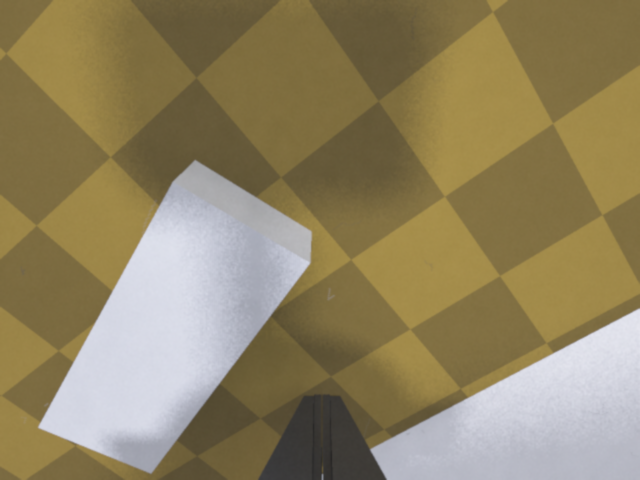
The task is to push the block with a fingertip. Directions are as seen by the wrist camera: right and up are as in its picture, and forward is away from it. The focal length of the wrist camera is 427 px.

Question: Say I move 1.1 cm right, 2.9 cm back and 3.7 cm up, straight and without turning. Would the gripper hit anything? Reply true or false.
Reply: false

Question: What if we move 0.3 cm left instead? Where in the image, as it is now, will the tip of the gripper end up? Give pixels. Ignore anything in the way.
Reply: [308, 404]
